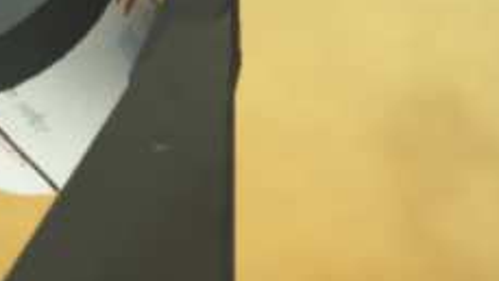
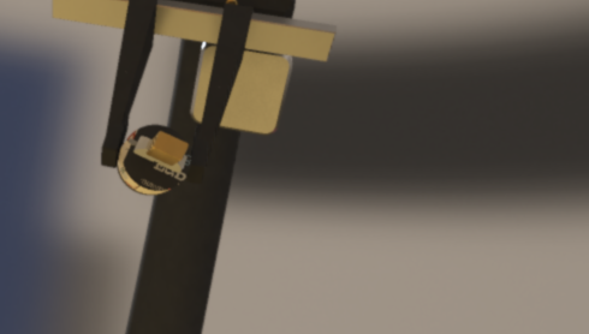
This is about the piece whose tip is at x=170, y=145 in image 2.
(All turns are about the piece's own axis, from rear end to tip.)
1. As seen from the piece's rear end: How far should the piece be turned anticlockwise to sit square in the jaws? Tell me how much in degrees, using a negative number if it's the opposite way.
-13.0
